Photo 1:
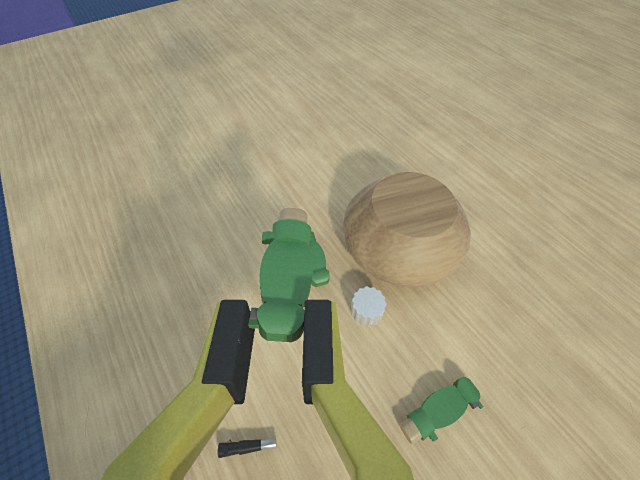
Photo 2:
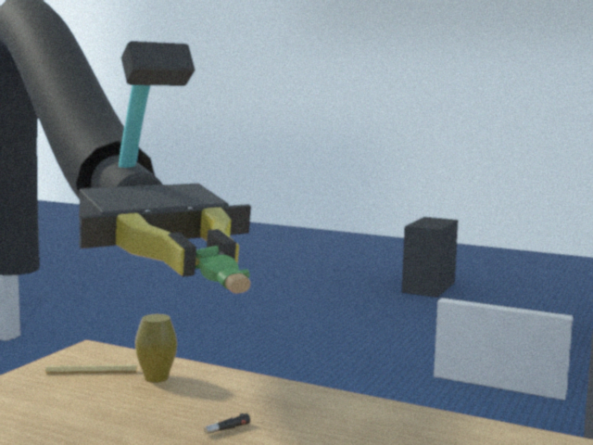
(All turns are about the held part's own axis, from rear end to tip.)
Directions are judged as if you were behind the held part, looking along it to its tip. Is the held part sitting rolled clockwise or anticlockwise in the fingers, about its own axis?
Clockwise

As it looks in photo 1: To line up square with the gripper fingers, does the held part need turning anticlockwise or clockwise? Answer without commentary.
Anticlockwise

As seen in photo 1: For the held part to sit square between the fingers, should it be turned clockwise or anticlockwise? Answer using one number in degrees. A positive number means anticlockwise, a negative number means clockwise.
5
